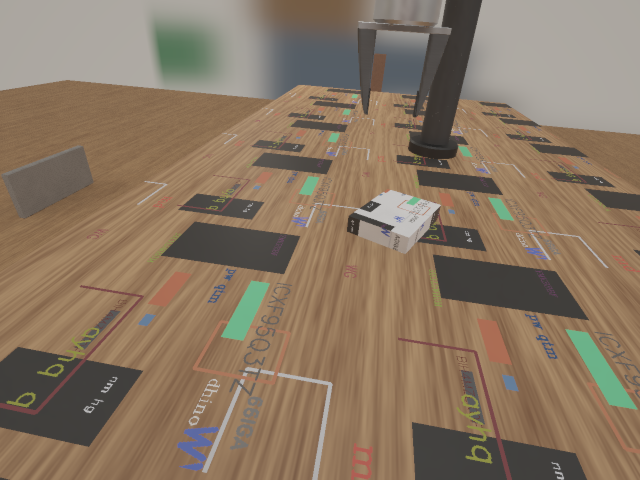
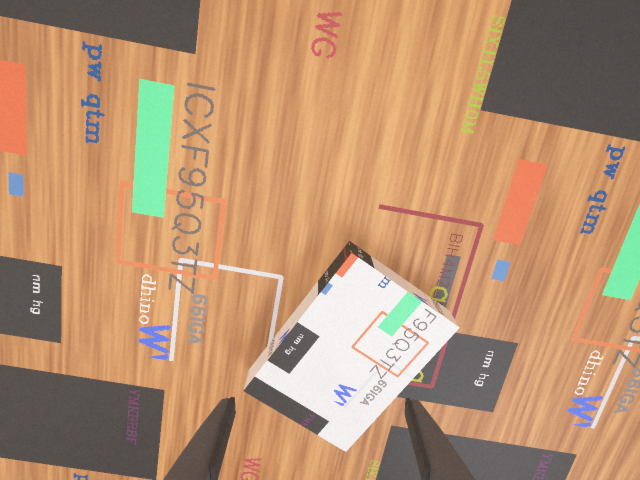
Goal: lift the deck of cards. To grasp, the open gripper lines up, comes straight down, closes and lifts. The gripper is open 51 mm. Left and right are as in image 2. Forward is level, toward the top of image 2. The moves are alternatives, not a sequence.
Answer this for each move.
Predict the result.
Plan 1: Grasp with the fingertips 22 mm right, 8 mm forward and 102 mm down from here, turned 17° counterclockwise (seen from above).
It slips out as the fingers close.
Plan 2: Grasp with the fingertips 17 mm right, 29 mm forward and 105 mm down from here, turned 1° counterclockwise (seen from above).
The fingers miss it, and close on air.
